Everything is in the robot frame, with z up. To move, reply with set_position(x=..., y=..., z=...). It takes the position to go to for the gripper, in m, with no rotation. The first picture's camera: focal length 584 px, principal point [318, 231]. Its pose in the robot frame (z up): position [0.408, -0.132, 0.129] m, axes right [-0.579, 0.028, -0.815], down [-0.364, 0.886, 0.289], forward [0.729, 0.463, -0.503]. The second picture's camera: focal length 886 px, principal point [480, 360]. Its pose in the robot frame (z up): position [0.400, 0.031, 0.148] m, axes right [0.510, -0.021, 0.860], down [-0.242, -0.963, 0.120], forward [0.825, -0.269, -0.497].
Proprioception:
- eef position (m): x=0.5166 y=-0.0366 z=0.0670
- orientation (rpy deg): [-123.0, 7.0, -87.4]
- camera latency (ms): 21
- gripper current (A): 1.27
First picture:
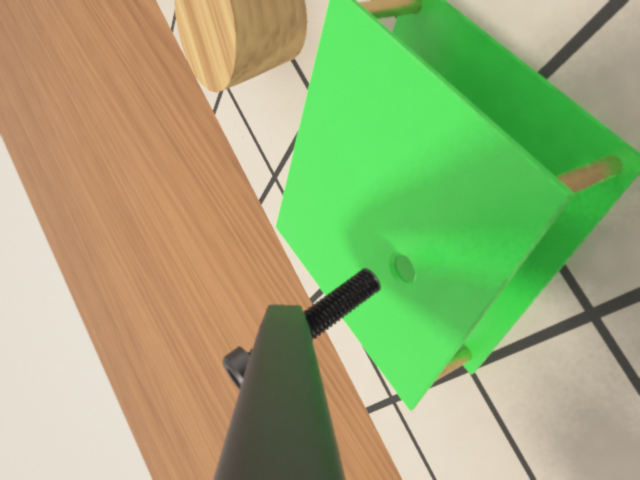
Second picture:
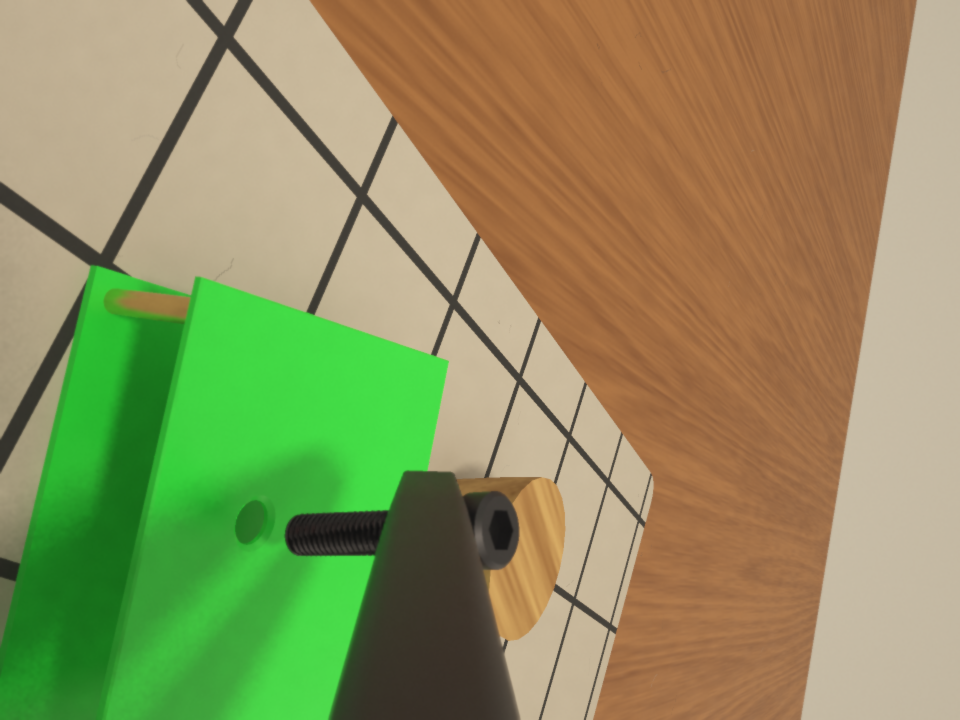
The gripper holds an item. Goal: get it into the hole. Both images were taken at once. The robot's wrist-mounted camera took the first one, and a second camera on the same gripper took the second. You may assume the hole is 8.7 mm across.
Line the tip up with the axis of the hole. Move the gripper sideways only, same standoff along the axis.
set_position(x=0.5156, y=-0.0362, z=0.0670)
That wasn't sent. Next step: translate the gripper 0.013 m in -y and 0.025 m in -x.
set_position(x=0.4916, y=-0.0496, z=0.0670)
